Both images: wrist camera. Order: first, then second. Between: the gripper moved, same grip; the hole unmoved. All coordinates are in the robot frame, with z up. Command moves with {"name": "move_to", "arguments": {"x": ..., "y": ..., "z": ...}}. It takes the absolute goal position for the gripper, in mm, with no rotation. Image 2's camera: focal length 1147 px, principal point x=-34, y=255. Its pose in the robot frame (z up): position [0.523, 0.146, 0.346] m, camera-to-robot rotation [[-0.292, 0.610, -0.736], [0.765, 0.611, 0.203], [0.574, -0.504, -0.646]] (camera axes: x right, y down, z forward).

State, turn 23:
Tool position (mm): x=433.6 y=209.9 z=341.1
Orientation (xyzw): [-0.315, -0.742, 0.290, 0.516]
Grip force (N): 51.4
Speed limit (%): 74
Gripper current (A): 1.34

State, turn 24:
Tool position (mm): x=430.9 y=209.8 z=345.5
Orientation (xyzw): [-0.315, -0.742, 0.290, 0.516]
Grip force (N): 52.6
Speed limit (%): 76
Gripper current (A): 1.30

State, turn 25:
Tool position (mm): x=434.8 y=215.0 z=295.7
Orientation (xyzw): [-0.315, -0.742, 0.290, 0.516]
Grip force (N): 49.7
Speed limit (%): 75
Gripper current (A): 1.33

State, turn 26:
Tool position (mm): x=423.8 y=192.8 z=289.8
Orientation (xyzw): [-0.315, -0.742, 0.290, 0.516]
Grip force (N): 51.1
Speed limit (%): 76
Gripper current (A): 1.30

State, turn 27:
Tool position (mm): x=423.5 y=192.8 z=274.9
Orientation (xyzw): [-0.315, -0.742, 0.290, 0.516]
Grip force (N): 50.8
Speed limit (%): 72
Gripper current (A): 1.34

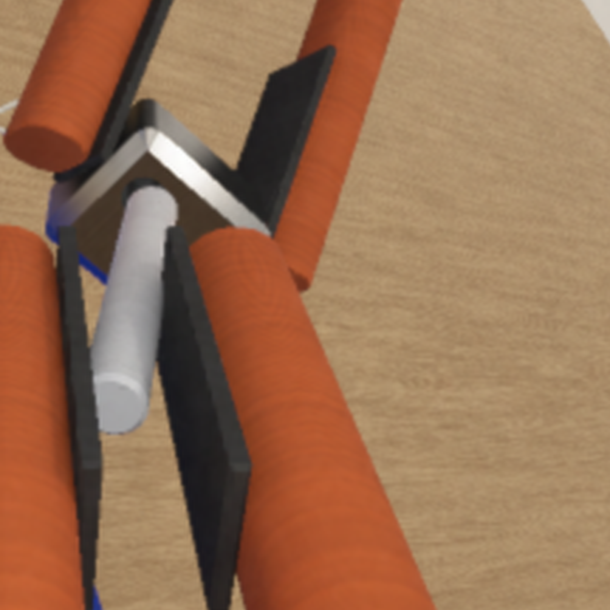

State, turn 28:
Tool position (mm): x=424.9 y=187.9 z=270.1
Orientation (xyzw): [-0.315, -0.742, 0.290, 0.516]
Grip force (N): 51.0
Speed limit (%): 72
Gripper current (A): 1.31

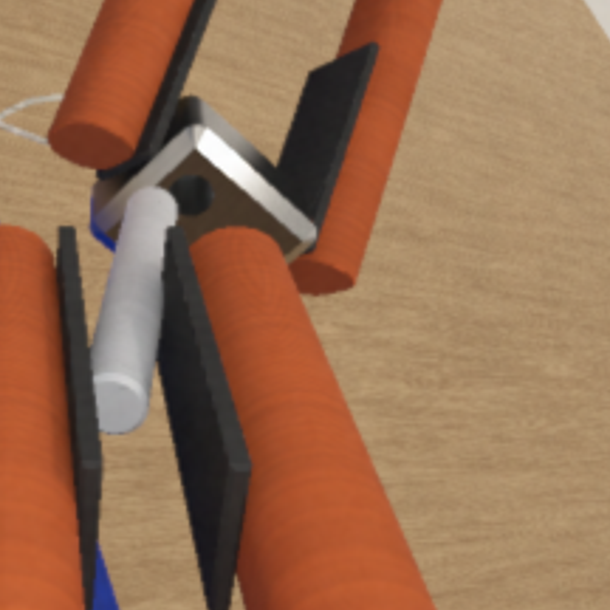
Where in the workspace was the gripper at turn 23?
x=433.6 y=209.9 z=341.1
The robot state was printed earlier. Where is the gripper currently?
x=424.9 y=187.9 z=270.1
